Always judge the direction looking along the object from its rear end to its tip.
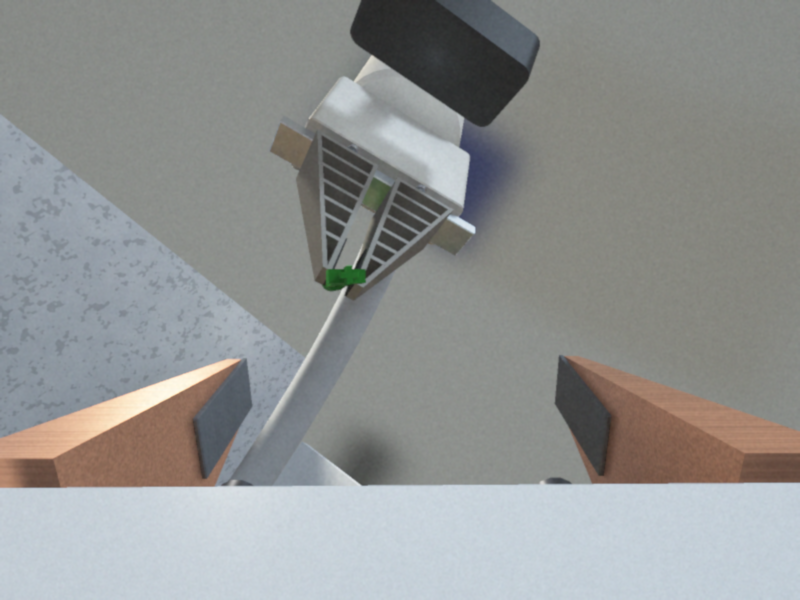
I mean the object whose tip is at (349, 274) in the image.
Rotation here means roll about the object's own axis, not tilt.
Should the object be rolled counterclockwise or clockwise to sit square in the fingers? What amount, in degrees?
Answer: counterclockwise, 28°
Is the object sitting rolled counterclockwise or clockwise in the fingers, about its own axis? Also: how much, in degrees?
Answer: clockwise, 28°
